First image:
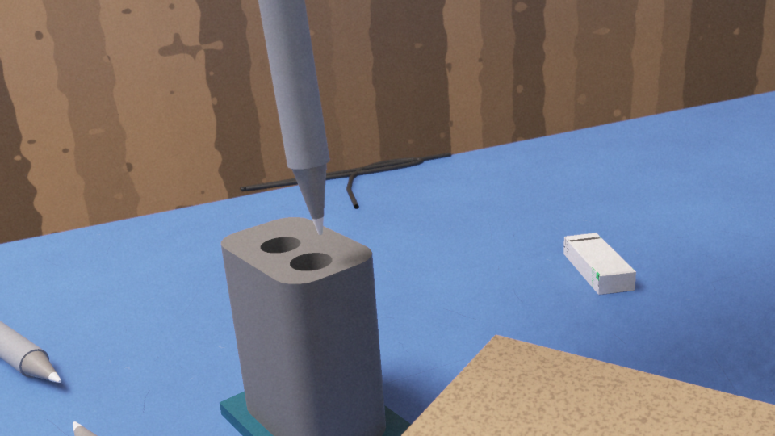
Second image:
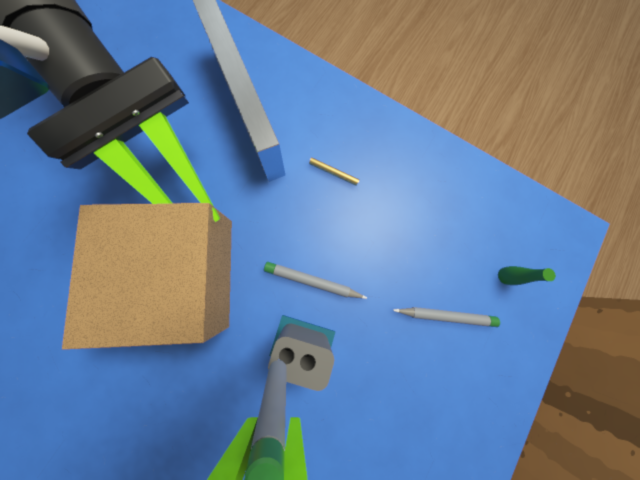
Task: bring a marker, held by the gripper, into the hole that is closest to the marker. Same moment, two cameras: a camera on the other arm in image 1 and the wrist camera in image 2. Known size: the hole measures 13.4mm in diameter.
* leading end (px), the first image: (320, 234)
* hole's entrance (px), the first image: (311, 261)
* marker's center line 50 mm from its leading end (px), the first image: (293, 70)
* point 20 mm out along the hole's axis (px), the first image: (304, 202)
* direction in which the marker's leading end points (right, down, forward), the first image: [0.13, 0.94, 0.33]
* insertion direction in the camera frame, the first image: [0.06, 0.93, 0.37]
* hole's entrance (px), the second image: (286, 355)
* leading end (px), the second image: (278, 359)
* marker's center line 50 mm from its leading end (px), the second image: (275, 385)
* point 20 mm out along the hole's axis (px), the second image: (284, 363)
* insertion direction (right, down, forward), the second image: [-0.05, 0.16, 0.99]
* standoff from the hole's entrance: 0.0104 m
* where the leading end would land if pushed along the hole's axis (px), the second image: (280, 355)
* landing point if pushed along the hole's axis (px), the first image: (323, 265)

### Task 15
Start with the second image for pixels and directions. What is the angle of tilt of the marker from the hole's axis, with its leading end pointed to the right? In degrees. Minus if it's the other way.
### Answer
-4

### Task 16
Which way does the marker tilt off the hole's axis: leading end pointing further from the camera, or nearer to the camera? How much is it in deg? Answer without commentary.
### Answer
further, 1 degree

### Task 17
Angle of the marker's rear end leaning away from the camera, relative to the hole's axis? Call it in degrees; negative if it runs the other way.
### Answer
-1

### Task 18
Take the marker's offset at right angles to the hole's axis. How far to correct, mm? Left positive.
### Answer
-5.2 mm
